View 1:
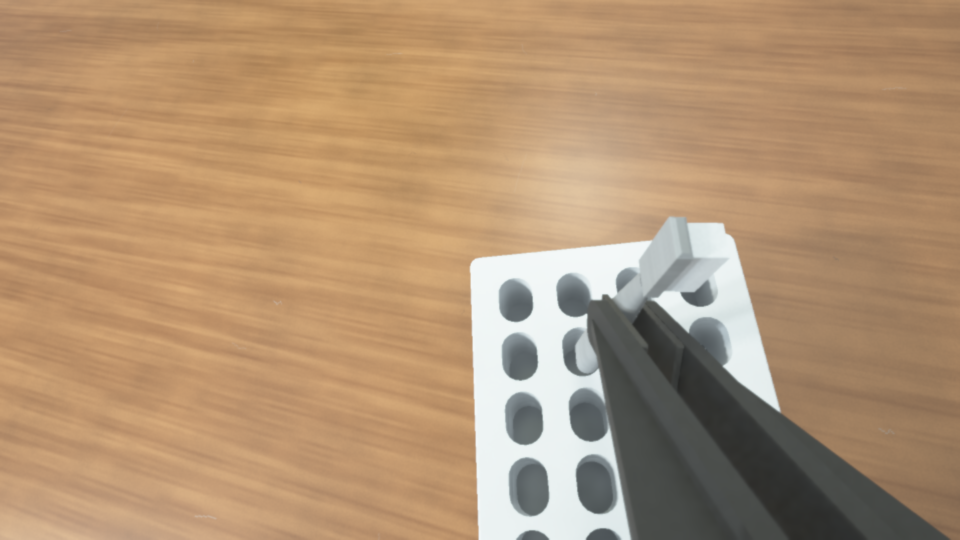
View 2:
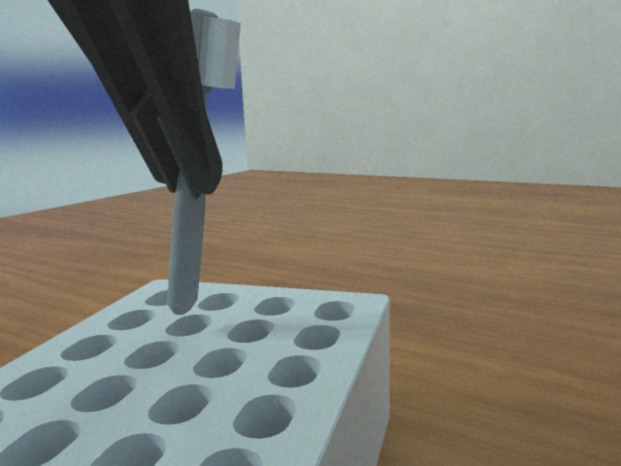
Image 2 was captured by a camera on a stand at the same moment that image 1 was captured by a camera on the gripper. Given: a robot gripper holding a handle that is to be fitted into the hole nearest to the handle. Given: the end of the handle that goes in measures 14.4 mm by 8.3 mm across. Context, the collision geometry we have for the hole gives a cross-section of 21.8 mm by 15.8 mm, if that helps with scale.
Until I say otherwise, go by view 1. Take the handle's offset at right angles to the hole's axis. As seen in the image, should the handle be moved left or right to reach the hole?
Left

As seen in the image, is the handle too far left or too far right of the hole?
Too far right

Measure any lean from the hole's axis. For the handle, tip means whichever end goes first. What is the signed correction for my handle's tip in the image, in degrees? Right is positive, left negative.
11°

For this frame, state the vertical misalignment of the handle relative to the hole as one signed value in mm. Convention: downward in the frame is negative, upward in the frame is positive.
-5.3 mm

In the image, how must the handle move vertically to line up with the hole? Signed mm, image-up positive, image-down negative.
+5.3 mm

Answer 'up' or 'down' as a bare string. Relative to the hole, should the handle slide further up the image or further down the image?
up
